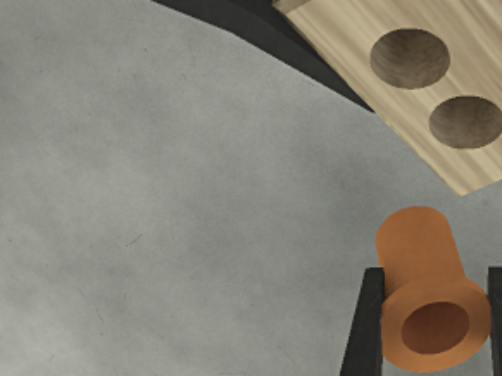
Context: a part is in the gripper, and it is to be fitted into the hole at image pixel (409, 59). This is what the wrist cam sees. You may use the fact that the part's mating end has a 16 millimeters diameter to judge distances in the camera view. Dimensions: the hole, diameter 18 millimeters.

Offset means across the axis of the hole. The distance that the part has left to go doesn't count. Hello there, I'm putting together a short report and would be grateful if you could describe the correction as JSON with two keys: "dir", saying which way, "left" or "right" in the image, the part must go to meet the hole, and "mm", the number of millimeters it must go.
{"dir": "left", "mm": 2}
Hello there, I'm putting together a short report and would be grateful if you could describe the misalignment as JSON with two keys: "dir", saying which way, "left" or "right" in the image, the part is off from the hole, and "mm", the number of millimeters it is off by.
{"dir": "right", "mm": 2}
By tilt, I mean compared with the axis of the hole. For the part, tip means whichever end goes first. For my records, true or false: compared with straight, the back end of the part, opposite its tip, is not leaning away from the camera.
True
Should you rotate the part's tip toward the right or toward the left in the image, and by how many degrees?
Toward the right, 11°
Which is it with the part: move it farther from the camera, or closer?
Move it closer to the camera, 24 mm.
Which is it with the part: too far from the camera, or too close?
Too far from the camera, 24 mm.
